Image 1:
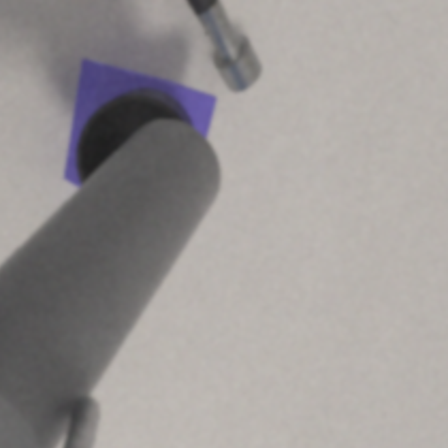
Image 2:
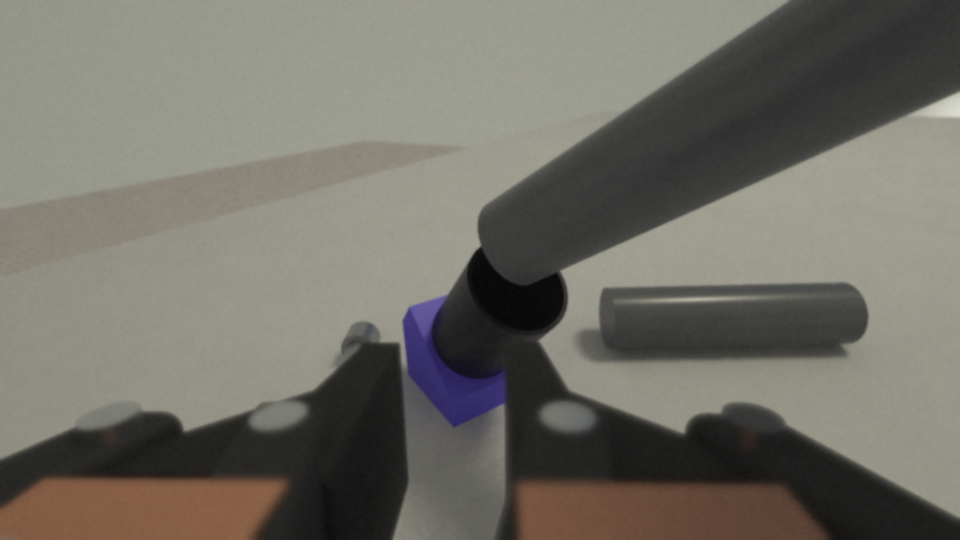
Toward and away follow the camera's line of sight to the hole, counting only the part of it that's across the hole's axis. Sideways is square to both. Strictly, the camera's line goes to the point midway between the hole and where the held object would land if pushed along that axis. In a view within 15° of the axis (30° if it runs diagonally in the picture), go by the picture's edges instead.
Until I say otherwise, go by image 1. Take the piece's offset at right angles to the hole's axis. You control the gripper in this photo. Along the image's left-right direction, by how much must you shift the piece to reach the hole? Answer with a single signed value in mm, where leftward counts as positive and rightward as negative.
+11 mm
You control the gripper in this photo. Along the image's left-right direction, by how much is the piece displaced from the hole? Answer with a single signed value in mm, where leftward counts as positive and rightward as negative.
-11 mm
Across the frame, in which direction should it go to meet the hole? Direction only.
left
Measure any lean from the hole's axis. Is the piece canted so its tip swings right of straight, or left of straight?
Right
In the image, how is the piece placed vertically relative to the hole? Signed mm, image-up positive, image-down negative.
-1 mm
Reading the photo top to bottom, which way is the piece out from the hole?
Toward the bottom
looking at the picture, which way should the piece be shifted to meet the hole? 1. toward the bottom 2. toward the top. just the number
2
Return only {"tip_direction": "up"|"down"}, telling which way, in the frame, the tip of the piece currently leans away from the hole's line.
{"tip_direction": "up"}
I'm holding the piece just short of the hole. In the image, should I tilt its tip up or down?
Down
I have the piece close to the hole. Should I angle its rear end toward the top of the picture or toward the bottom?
Top
